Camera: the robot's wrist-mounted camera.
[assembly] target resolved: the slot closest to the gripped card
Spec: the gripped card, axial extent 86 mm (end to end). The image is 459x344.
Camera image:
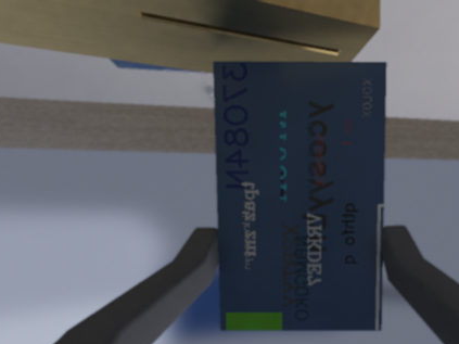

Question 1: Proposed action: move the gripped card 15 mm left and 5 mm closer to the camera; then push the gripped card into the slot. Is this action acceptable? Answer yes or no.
No. Roll the gripped card 19° clockwise, as seen from its tail end. Then make that move, and push it straight in.

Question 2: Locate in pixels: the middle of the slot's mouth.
[249, 36]

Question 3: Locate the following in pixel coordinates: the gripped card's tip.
[300, 61]

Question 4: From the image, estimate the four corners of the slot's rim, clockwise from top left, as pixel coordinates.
[141, 13], [338, 50], [336, 54], [143, 18]

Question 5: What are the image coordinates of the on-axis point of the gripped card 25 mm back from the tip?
[300, 144]

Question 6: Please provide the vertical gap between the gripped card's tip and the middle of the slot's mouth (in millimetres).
4

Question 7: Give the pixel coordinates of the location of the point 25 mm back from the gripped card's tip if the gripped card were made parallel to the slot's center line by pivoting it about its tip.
[301, 144]

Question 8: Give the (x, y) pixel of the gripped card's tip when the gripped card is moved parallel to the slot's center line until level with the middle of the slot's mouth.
[299, 49]
